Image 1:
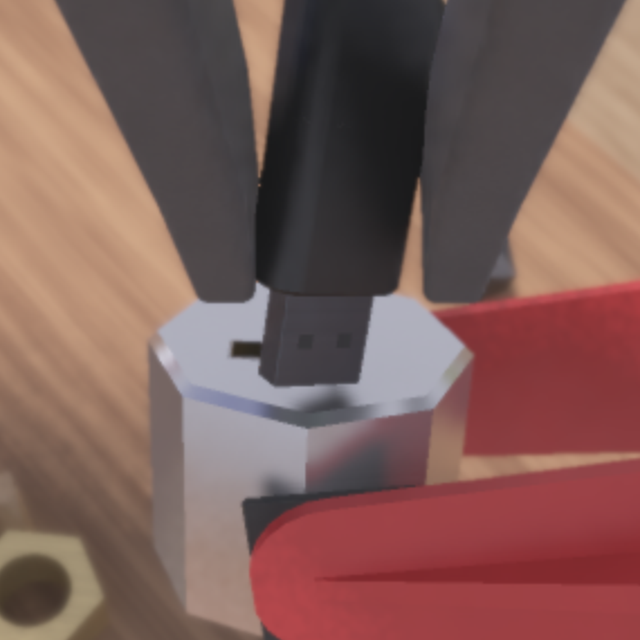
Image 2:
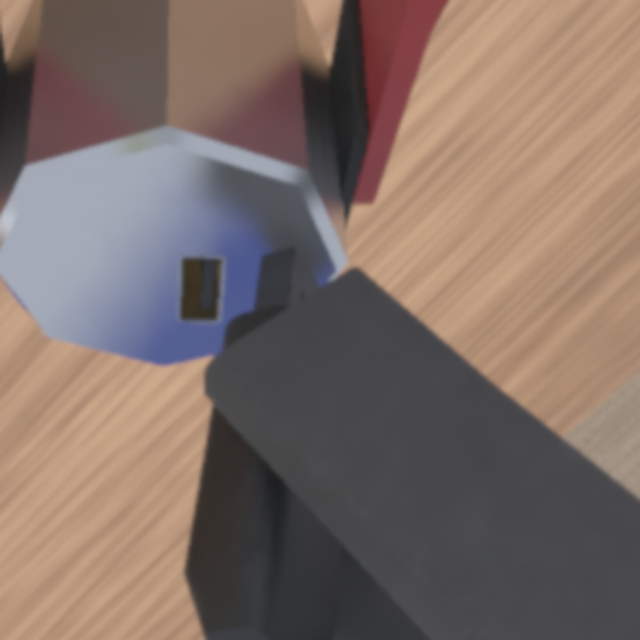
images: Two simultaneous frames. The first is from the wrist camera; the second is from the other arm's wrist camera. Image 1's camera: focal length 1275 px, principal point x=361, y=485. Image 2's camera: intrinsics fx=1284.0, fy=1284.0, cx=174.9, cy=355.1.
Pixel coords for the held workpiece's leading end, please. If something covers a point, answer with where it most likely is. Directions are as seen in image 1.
x=308, y=379

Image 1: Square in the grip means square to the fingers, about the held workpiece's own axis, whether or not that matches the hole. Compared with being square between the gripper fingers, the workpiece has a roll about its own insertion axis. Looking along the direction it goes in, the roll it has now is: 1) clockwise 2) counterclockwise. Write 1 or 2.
2

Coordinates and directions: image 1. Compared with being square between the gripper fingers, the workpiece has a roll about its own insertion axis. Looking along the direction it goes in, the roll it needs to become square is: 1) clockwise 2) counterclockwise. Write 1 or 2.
1

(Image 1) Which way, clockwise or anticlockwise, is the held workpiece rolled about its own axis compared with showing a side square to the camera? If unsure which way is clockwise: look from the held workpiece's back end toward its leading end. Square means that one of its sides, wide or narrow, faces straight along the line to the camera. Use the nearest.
anticlockwise

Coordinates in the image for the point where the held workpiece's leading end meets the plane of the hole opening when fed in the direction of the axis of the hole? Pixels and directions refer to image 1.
x=308, y=395

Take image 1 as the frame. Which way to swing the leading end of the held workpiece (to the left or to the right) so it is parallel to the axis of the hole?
right

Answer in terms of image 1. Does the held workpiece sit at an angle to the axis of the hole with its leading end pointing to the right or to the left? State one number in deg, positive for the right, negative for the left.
-6.2

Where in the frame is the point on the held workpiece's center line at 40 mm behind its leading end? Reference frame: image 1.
x=362, y=35

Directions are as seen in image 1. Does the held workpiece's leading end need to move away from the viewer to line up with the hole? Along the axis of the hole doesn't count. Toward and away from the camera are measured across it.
yes

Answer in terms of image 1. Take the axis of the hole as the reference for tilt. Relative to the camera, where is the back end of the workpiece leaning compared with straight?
Away from the camera

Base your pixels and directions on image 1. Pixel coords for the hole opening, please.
x=279, y=351

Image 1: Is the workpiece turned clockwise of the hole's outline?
No.

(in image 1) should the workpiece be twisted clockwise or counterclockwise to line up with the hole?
clockwise

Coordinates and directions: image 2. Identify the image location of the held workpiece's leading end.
x=299, y=284

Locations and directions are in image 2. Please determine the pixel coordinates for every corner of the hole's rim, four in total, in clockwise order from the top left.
x=181, y=257, x=222, y=257, x=218, y=321, x=179, y=320

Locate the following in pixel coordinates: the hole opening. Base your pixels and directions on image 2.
x=200, y=290

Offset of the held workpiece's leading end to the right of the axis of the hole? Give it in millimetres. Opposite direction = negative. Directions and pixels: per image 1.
4

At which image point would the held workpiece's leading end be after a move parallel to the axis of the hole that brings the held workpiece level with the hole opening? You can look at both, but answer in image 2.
x=298, y=270

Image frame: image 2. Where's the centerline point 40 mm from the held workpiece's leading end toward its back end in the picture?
x=264, y=572

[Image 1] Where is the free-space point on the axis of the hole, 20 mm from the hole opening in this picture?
x=283, y=203

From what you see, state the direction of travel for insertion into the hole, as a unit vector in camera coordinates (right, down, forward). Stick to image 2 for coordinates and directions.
[0.01, -0.81, 0.58]
